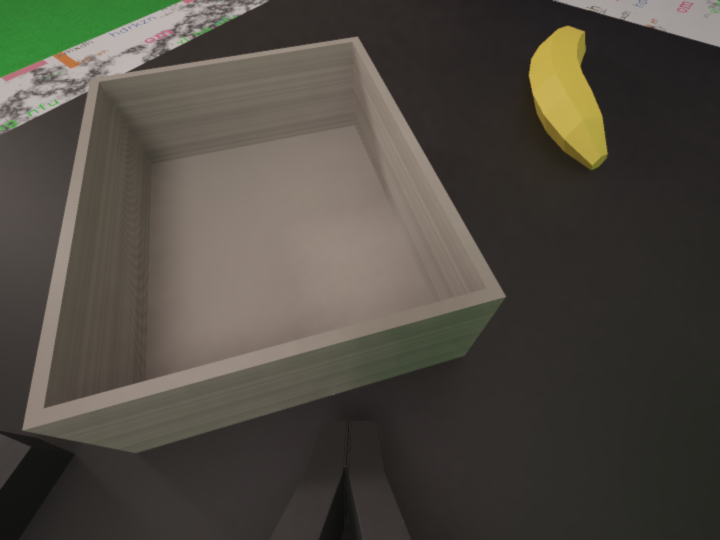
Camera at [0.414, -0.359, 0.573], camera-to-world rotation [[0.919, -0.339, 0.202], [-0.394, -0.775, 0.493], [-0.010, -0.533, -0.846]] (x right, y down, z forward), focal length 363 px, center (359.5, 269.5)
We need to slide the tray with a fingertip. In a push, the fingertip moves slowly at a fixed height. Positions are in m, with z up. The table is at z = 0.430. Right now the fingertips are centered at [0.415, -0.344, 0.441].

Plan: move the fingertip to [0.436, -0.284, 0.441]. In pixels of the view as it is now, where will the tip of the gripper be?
[341, 280]

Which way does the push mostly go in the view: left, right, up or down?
up

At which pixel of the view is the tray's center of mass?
[270, 220]

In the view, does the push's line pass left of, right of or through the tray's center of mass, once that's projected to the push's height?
Right of it

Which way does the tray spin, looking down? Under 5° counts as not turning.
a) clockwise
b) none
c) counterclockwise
c
